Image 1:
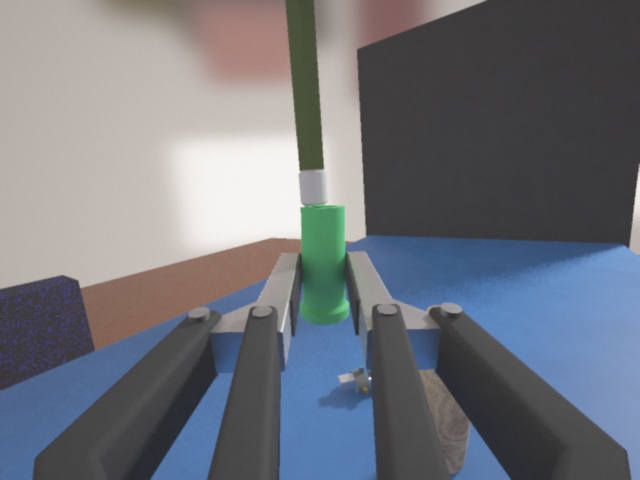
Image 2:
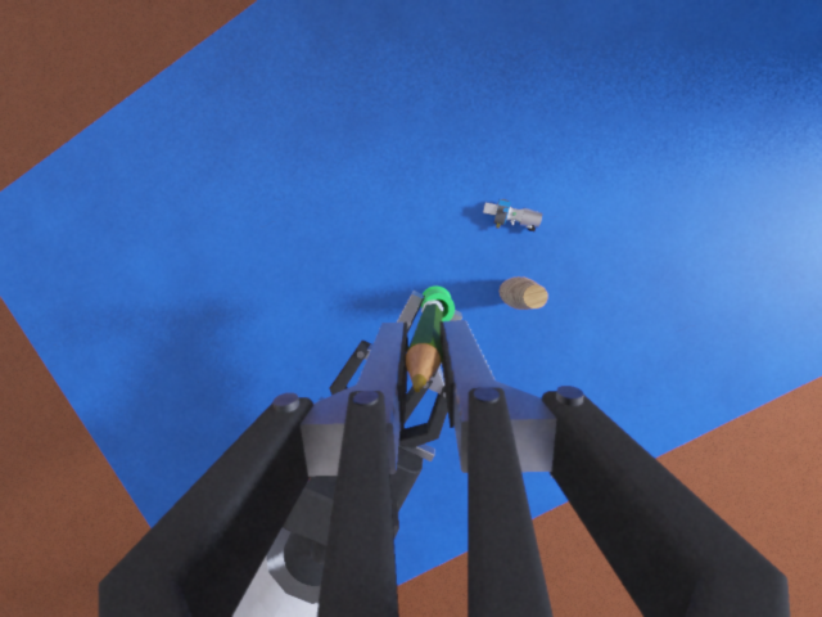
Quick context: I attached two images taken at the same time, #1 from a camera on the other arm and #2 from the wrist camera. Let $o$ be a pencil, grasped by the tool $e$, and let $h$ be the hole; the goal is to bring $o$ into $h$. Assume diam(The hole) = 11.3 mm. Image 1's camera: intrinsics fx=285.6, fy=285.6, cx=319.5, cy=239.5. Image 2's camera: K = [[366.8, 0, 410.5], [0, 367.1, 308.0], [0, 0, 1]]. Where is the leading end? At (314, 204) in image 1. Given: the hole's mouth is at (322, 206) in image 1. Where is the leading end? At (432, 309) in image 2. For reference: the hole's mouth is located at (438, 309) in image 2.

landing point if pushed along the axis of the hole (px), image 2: (432, 309)
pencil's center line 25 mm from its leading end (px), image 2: (431, 316)
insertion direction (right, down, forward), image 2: [0.03, -0.12, 0.99]
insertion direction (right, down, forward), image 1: [0.02, 0.98, 0.18]
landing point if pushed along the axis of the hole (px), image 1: (314, 207)
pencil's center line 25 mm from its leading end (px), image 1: (309, 135)
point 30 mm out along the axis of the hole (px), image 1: (320, 124)
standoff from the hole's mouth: 1 mm

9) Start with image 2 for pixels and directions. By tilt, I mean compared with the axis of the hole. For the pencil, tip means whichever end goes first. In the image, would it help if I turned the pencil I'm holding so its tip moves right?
No

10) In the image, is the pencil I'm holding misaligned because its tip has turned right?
Yes

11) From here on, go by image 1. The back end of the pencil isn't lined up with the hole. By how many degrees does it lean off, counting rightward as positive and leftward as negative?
-2.7°

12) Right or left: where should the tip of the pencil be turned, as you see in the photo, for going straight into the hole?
left
